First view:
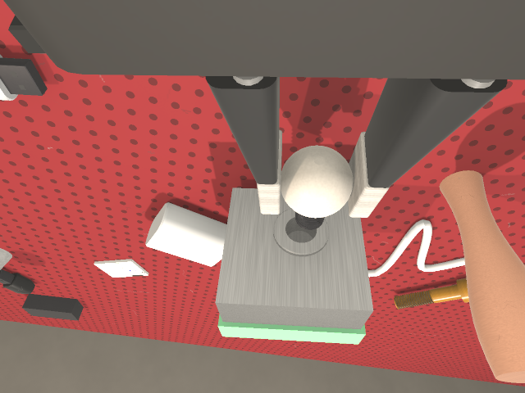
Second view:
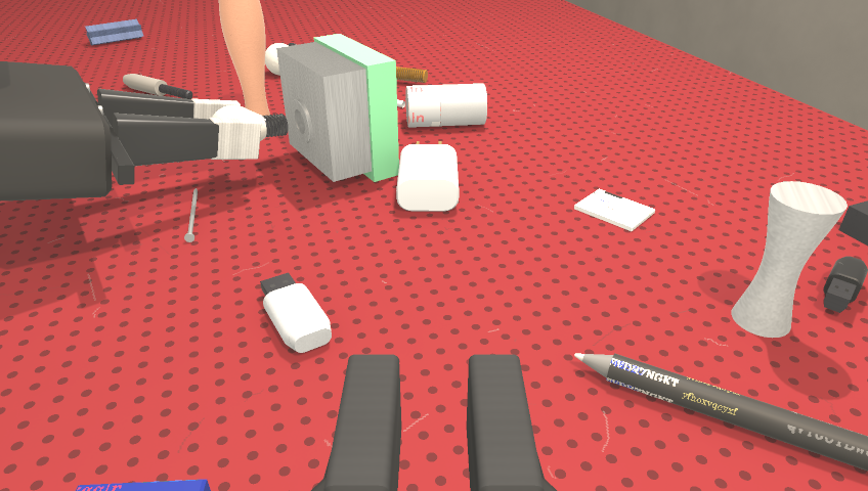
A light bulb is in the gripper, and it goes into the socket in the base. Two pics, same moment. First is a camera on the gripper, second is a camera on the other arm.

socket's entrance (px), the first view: (301, 229)
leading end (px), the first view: (309, 217)
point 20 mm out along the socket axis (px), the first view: (304, 201)
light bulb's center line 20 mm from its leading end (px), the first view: (314, 192)
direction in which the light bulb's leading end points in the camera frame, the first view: [0.04, 0.51, 0.86]
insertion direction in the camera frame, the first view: [0.03, 0.61, 0.79]
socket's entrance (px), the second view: (299, 121)
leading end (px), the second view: (284, 124)
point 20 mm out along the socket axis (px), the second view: (264, 129)
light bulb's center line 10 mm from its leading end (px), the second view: (266, 126)
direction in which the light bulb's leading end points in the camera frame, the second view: [0.82, -0.20, 0.53]
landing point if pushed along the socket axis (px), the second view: (297, 121)
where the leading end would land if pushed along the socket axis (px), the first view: (308, 227)
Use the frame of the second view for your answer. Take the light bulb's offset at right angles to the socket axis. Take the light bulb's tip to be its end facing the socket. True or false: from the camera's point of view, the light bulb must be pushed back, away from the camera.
False
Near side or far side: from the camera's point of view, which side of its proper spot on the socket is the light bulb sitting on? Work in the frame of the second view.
Far side
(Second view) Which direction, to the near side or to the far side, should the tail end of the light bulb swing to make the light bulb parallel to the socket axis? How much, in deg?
3 deg to the far side
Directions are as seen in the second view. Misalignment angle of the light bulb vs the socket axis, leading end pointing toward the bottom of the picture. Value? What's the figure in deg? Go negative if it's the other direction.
6
